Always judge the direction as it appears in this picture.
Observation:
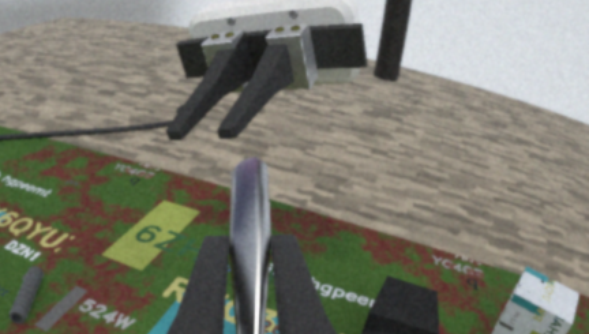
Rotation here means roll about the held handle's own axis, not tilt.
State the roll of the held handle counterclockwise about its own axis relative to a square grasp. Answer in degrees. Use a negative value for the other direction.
+23
